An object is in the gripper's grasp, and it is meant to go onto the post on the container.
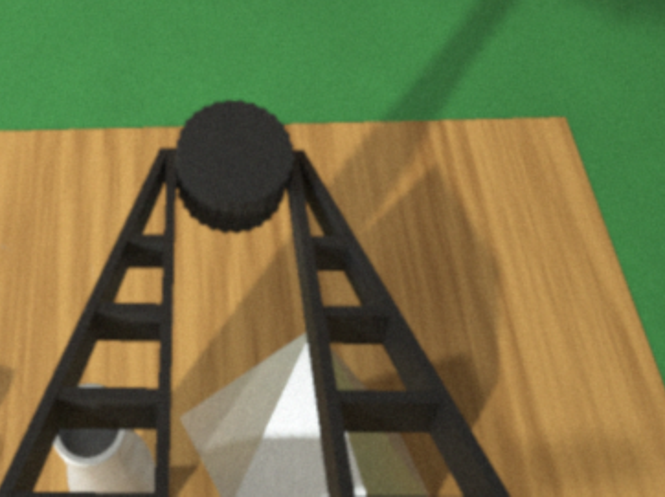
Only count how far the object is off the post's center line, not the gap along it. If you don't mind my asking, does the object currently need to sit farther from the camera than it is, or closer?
closer

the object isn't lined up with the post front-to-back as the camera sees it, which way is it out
back, away from the camera

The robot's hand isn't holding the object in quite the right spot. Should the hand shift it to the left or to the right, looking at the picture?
It should shift it to the left.

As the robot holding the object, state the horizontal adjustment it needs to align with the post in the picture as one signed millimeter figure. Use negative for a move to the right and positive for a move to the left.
+23.8 mm

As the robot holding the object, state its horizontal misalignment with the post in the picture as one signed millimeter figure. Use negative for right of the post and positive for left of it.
-23.8 mm
